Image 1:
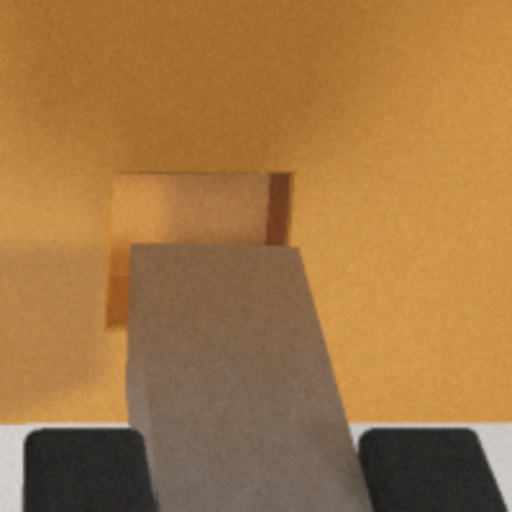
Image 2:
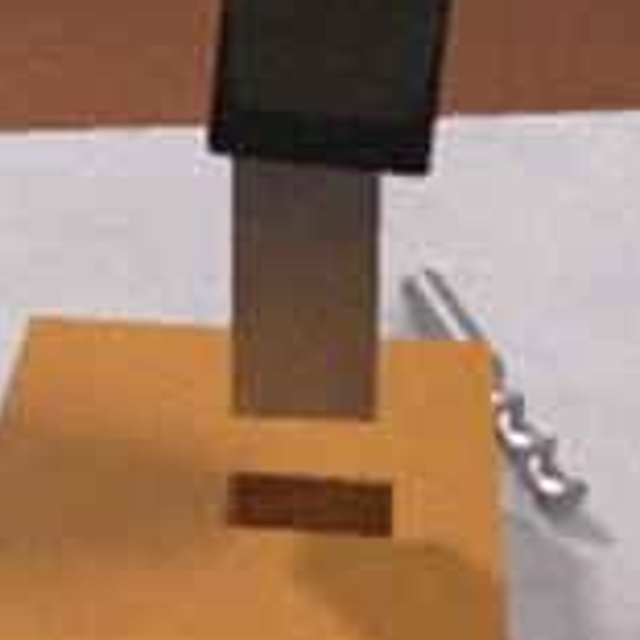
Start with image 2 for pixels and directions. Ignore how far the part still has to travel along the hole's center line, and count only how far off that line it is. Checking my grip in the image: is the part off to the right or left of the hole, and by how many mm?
Left, 1.0 mm
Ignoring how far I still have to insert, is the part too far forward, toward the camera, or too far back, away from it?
It's too far forward.
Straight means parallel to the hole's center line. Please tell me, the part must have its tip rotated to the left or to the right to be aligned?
To the left.
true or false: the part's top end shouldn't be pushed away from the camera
false
